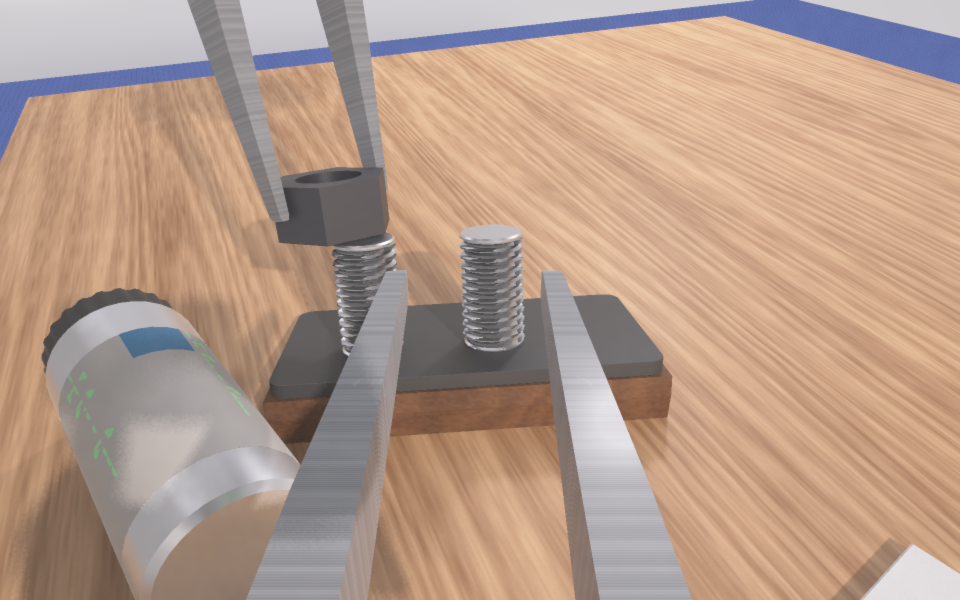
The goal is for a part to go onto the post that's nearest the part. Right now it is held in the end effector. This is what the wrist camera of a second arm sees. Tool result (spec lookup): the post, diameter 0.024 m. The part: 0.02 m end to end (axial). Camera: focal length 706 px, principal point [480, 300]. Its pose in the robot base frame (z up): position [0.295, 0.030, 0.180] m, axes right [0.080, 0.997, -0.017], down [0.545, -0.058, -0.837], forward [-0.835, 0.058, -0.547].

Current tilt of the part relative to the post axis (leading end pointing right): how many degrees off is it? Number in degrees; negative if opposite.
+2

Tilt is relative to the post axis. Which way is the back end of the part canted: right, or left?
It's canted left.

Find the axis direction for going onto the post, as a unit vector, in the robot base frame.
[0.24, 0.00, -0.97]

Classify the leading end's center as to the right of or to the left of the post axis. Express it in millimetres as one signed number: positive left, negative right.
+9.2

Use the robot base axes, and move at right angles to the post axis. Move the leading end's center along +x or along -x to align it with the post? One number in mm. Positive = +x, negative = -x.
+9.5

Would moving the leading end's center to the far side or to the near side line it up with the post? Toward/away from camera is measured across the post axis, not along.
Near side
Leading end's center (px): [336, 231]
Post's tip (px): [362, 238]
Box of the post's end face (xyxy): [332, 231, 392, 246]
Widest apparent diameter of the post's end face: 60 px
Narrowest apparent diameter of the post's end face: 15 px
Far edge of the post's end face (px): [361, 231]
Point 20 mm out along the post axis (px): [357, 183]
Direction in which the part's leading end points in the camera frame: [0.07, 0.94, 0.34]

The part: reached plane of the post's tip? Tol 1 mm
Yes
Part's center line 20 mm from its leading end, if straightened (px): [330, 177]
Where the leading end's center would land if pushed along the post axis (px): [336, 233]
